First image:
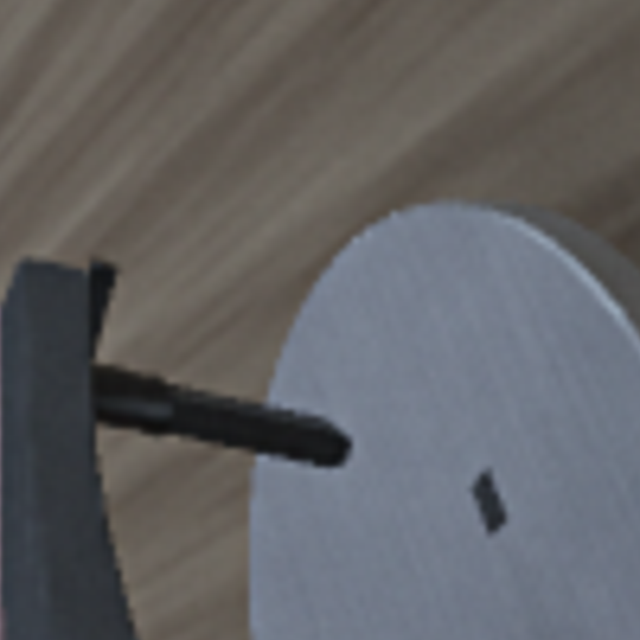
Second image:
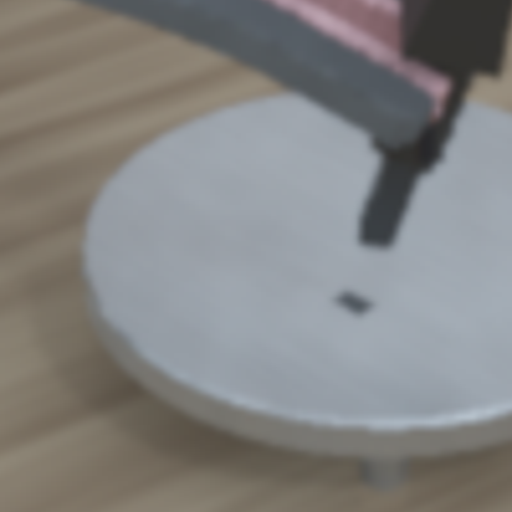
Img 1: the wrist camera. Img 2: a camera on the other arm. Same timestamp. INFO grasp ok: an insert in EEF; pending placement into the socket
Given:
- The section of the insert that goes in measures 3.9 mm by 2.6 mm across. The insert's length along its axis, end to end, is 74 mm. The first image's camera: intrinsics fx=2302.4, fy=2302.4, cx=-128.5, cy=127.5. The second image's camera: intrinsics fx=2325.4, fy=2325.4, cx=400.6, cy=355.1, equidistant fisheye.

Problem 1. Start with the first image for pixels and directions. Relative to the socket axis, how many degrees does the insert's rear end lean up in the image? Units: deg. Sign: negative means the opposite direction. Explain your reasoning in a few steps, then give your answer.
Leading end at [343, 446]
10 mm back along its center line: [206, 416]
If it were straight, that would be at [212, 454]
The difference has a component of 38.7 px up in the image
At about 14.9 px/mm, that's 38.7 / 14.9 = 2.6 mm
Its rear end leans asin(2.6 / 10) = 15° that way, so its leading end points down in the image
=> 15
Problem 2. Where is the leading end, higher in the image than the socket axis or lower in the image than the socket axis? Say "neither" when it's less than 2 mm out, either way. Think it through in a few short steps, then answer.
Leading end at [343, 446], socket at [489, 503]
Gap along the axis ≈ 11.0 mm
Pushed straight in, it lands at [482, 438]
Its miss has a component of 65.6 px up in the image
Scale that way ≈ 14.47 px/mm
Offset = 65.6 / 14.47 = 4.5 mm
=> higher
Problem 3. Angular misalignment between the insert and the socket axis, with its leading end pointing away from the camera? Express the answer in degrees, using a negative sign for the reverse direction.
-8
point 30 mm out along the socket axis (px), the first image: [94, 531]
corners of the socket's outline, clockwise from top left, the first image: [487, 467], [508, 519], [490, 539], [470, 487]
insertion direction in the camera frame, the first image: [0.95, -0.01, 0.31]
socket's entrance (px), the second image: [353, 303]
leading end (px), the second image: [372, 241]
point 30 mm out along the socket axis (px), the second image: [362, 61]
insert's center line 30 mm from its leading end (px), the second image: [452, 28]
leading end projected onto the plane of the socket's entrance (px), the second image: [368, 327]
